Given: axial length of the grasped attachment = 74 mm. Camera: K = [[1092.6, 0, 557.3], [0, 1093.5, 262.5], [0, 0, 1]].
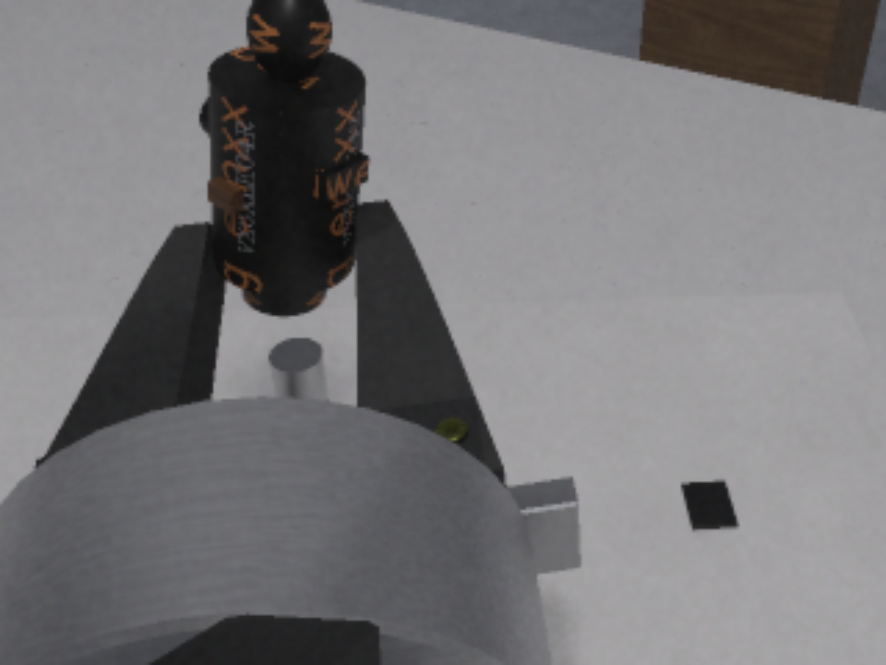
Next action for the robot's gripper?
Swing the grasped attachment's tail end 7 deg left, pivoting on its bottom. Move the grasped attachment 0.6 mm right and 4.4 mm to the far side. Then slide it straight on.
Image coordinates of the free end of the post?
(295, 354)
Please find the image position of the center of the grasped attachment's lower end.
(284, 292)
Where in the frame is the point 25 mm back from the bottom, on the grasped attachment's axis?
(286, 198)
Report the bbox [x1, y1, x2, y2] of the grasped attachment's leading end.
[241, 269, 325, 317]
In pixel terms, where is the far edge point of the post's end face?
(293, 337)
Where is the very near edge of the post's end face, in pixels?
(298, 371)
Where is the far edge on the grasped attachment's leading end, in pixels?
(280, 269)
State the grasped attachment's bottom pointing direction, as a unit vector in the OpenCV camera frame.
[-0.15, 0.82, 0.55]
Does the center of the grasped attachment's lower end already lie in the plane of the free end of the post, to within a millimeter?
No
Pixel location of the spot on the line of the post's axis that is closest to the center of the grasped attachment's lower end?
(285, 280)
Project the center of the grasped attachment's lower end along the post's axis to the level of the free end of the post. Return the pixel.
(295, 366)
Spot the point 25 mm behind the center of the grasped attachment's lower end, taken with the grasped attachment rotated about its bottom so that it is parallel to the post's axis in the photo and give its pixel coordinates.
(270, 200)
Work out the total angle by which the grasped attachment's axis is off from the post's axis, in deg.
7
